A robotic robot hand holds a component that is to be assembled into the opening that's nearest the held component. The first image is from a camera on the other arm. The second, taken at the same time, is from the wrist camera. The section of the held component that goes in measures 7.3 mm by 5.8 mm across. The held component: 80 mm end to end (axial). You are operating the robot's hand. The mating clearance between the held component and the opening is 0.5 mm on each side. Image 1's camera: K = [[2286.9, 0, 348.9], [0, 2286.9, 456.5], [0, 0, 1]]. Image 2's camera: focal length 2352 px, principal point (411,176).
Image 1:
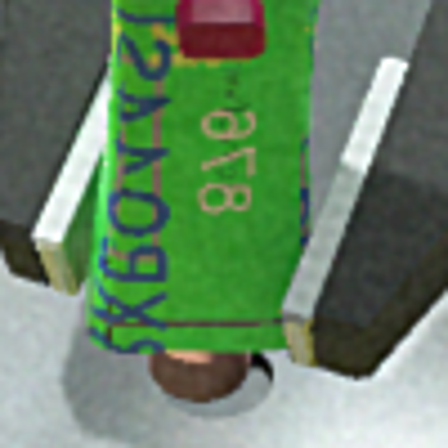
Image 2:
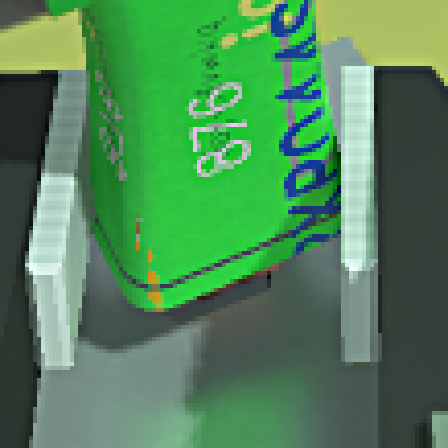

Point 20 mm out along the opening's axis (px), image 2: (213,104)
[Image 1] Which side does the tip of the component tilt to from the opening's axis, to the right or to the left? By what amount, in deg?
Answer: 4.7° left
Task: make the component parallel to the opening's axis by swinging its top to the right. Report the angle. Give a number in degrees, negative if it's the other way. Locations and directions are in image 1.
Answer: -4.7
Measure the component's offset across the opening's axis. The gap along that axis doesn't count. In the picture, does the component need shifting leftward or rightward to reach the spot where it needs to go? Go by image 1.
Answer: It needs shifting rightward.
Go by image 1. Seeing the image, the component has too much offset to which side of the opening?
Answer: The left
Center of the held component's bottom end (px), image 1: (198,368)
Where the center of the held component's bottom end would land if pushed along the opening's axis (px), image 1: (199,378)
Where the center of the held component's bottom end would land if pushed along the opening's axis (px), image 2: (226,270)
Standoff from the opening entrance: 1.0 mm
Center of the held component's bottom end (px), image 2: (226,262)
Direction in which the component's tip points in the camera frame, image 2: [-0.01, 0.53, 0.85]
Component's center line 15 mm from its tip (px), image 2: (213,141)
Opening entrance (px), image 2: (209,276)
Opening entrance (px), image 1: (216,377)
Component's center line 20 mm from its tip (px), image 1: (207,152)
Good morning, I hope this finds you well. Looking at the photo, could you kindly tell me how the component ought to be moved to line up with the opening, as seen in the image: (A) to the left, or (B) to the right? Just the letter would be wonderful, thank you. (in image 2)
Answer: A
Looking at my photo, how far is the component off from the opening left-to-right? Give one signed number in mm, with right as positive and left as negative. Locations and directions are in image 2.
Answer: +1.1 mm
